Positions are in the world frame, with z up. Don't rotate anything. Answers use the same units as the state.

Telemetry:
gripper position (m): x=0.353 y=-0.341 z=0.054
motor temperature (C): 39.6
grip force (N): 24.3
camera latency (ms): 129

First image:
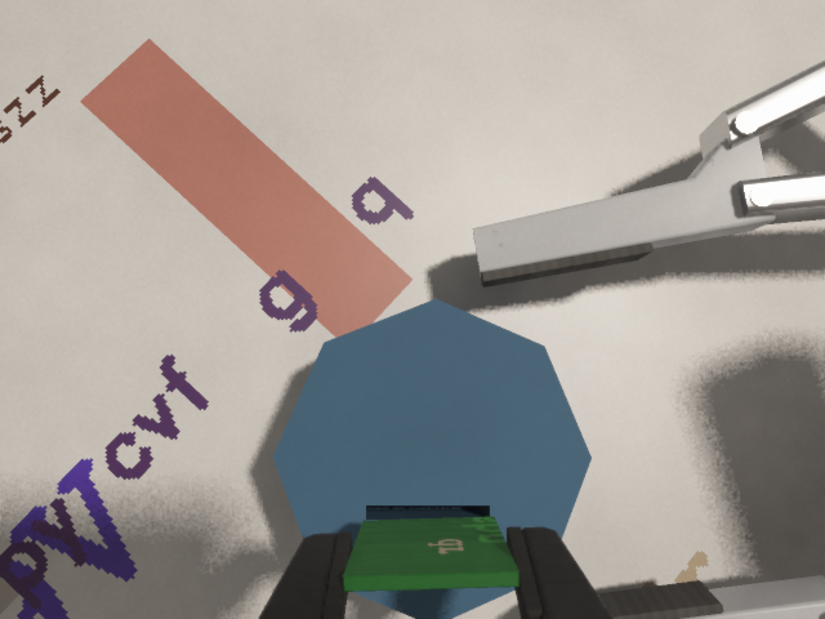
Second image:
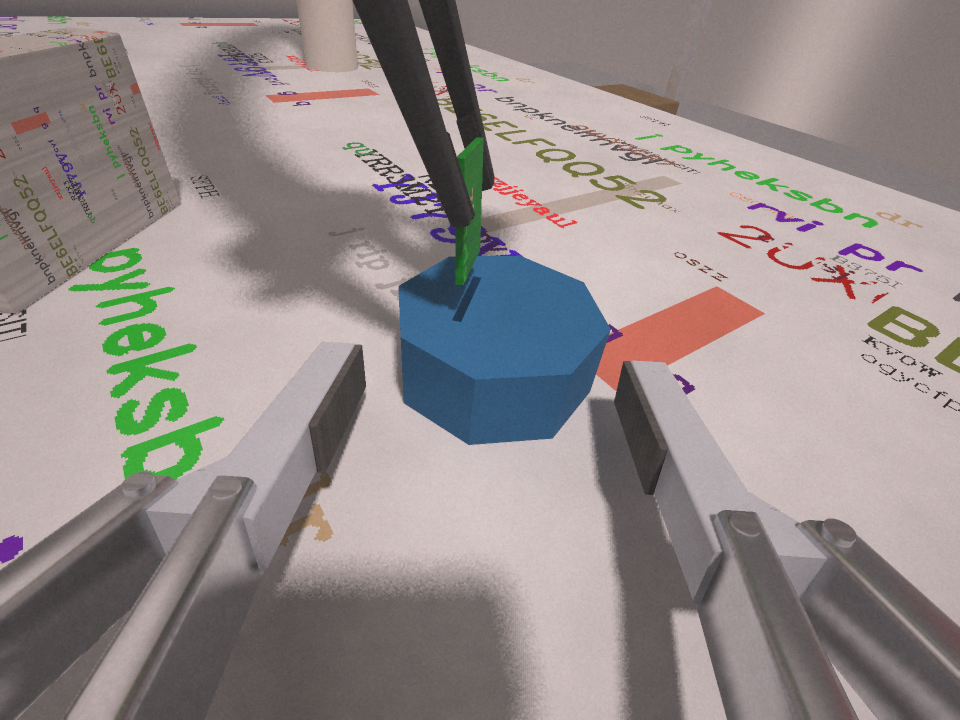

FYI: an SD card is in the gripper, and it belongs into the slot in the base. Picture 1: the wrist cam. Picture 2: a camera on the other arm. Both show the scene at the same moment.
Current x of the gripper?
0.353
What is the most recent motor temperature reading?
39.6 C
